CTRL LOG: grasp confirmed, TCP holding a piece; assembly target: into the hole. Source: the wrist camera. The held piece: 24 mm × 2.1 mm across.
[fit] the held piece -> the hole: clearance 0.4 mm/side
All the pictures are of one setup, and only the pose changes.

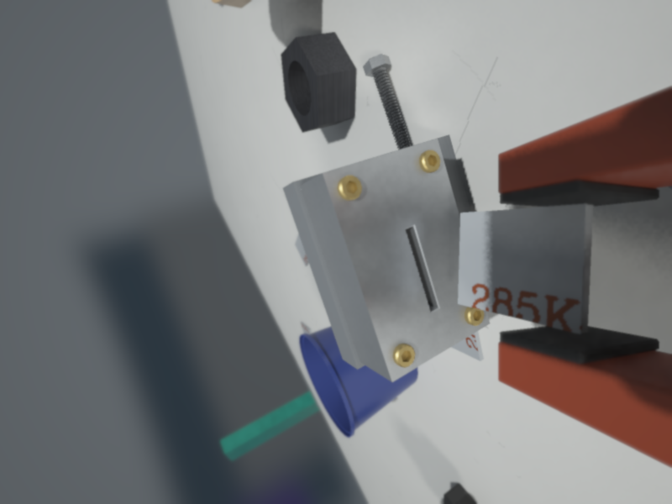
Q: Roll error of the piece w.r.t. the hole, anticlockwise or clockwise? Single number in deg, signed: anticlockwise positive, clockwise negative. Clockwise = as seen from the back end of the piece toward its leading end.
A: -20
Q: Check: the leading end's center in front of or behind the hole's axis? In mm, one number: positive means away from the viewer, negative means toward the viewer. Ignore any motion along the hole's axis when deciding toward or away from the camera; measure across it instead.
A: 5.9
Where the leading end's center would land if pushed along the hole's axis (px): (440, 257)
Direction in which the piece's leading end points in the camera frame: [-0.41, -0.04, 0.91]

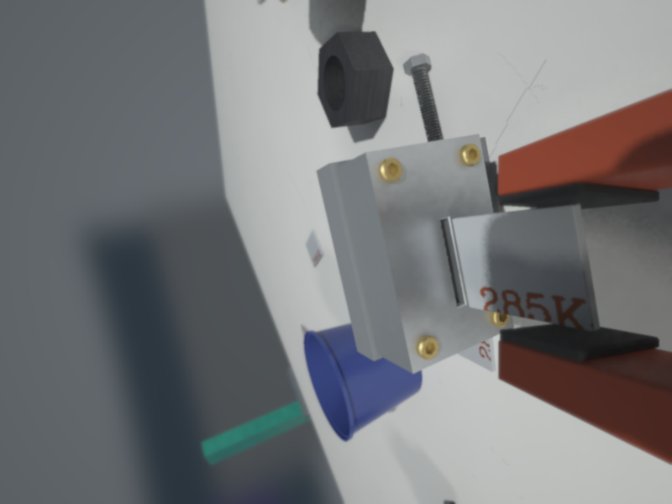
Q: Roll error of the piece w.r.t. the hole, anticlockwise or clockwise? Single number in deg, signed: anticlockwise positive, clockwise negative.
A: 0
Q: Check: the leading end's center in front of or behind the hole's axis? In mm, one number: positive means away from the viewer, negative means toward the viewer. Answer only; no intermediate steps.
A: 0.0
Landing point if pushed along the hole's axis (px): (453, 262)
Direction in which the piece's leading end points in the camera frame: [-0.39, 0.00, 0.92]

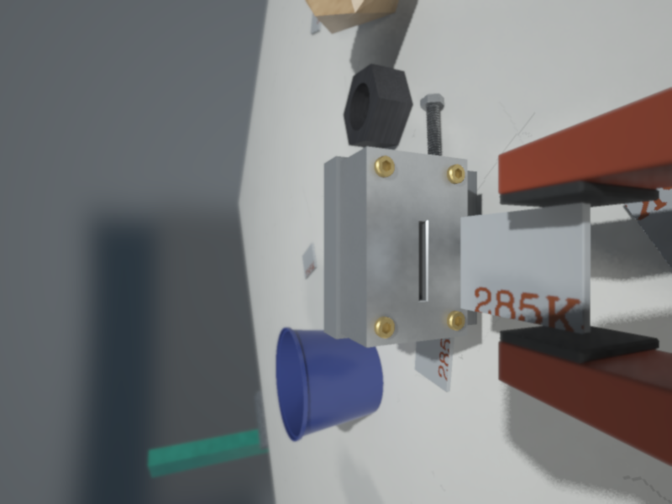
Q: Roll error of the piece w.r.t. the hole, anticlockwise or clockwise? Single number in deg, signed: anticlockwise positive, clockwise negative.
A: 0
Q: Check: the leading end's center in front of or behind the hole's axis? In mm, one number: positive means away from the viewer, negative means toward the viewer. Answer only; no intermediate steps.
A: 0.0
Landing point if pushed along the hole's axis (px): (423, 260)
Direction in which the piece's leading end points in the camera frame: [-0.39, 0.00, 0.92]

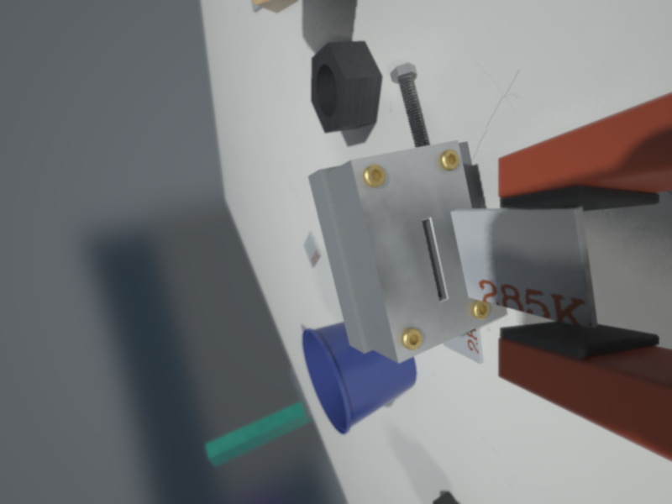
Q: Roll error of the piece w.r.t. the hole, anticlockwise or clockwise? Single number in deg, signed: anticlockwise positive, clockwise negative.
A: 4
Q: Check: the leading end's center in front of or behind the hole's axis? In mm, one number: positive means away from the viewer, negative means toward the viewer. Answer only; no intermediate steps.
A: -0.8
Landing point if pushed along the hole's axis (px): (433, 253)
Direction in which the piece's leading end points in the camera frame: [-0.41, -0.08, 0.91]

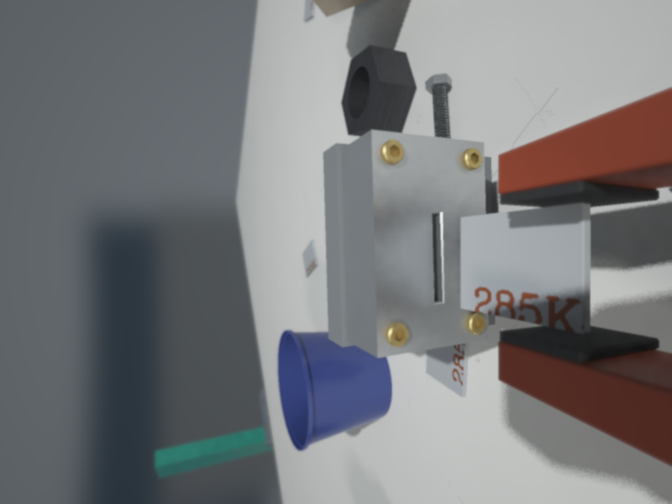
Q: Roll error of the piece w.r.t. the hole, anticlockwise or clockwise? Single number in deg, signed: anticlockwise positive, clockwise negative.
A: -2
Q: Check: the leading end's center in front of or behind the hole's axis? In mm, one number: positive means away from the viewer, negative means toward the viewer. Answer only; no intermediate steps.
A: 3.9
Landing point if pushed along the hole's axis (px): (449, 262)
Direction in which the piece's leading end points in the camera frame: [-0.39, 0.00, 0.92]
